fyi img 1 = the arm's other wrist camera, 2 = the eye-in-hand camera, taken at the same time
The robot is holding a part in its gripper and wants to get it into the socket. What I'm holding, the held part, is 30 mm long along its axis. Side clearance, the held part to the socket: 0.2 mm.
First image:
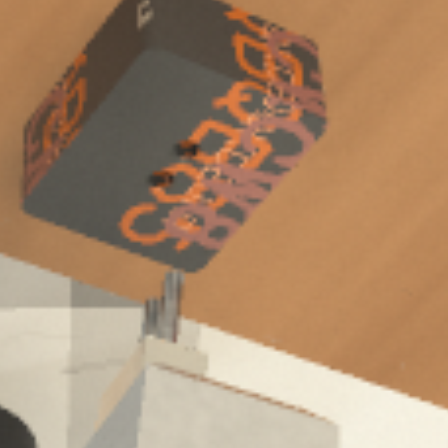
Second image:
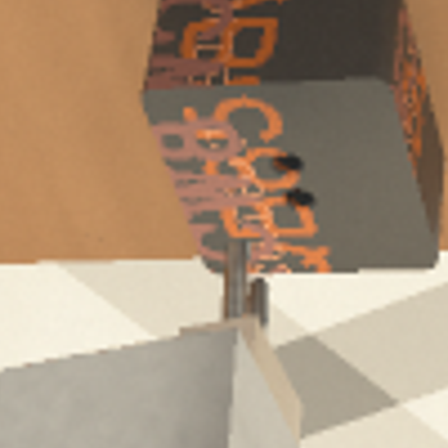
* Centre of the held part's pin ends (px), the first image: (164, 290)
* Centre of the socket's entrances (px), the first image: (173, 166)
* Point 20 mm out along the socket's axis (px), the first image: (183, 380)
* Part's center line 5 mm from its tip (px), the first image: (157, 346)
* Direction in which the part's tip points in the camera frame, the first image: [-0.01, -0.68, 0.73]
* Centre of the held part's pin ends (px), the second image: (248, 266)
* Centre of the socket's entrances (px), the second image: (292, 182)
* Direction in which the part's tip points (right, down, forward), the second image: [0.11, -0.62, 0.78]
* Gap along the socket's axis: 8.9 mm
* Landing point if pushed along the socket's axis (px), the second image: (265, 147)
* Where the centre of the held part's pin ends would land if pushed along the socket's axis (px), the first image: (160, 200)

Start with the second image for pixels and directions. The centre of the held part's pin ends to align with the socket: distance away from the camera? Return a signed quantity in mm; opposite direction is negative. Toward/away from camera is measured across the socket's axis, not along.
3.1

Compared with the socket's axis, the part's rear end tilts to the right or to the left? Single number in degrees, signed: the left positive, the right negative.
-3

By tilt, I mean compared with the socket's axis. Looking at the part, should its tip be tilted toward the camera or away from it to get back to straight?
toward

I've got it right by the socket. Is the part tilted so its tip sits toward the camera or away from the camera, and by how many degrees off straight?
Tip away from the camera, 7°

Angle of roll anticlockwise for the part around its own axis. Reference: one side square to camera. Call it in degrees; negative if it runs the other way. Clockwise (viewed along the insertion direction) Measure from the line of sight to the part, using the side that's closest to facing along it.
22

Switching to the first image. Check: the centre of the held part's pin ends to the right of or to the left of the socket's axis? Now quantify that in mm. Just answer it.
Left, 1.1 mm

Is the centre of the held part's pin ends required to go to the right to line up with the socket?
Yes
